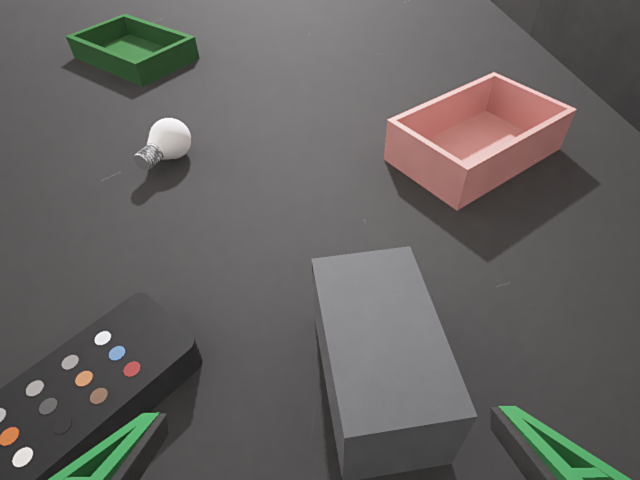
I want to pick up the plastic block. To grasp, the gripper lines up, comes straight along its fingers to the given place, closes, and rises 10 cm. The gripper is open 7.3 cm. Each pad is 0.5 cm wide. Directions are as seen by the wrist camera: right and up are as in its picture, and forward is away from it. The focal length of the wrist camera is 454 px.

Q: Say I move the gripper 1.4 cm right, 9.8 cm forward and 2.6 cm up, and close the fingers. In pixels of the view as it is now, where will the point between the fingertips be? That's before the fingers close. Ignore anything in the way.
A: [355, 274]

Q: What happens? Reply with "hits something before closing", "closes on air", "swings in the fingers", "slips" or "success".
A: success

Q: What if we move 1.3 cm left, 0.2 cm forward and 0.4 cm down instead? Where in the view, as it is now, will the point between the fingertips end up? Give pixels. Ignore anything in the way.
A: [273, 435]

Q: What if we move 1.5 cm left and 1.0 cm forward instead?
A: [265, 404]

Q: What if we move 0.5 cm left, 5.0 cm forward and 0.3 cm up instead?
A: [311, 354]
